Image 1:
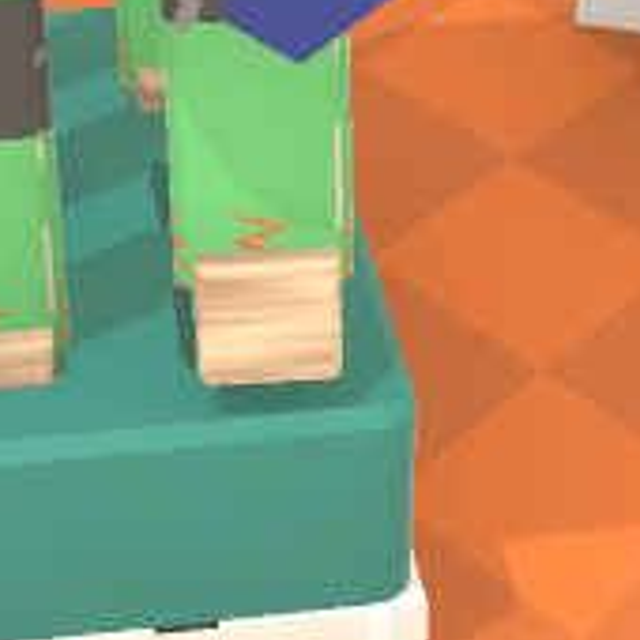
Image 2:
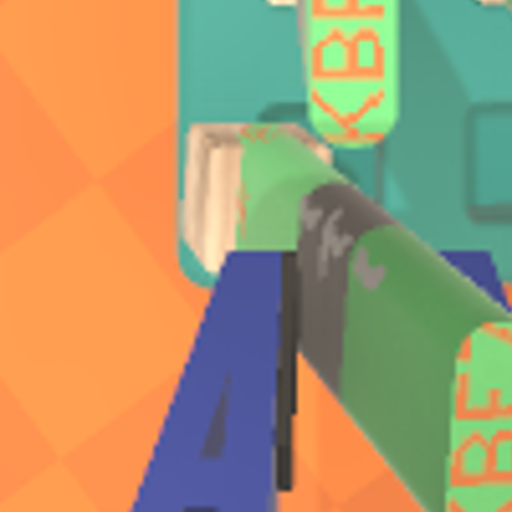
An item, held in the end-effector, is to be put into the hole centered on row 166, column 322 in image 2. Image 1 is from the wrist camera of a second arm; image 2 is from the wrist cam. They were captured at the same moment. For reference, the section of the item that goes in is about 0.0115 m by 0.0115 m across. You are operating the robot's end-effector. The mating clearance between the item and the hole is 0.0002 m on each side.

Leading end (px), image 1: x=267, y=355
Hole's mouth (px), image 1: x=247, y=318
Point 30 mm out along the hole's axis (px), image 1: x=242, y=8
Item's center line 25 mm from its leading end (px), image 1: x=256, y=58
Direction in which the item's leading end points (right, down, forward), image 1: [0.04, 0.94, 0.34]
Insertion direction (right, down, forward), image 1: [0.01, 0.81, 0.58]
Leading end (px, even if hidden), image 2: x=240, y=179
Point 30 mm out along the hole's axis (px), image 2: x=336, y=261
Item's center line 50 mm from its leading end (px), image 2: x=424, y=369
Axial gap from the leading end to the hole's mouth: 2.2 mm
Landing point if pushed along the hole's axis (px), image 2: x=240, y=174
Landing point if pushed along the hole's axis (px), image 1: x=267, y=376
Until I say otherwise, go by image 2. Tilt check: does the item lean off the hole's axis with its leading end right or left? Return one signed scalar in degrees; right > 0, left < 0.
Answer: -15
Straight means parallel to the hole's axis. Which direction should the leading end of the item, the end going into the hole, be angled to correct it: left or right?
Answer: right
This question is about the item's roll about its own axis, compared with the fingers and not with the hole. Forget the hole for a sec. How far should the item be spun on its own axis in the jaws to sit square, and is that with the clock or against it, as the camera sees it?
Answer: 4 degrees against the clock
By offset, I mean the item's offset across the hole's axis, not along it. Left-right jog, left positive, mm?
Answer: -8.1 mm
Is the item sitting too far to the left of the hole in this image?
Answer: Yes
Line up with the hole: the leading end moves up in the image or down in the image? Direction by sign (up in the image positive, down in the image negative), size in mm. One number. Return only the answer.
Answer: 0.6
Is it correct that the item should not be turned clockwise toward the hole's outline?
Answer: Yes
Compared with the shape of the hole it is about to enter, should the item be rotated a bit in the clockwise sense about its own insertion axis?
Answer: No
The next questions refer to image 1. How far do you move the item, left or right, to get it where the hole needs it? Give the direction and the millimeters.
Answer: 1.7 mm left
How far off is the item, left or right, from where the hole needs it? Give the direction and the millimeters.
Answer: 1.7 mm right
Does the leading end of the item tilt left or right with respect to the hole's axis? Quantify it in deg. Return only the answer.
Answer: Right, 1 deg
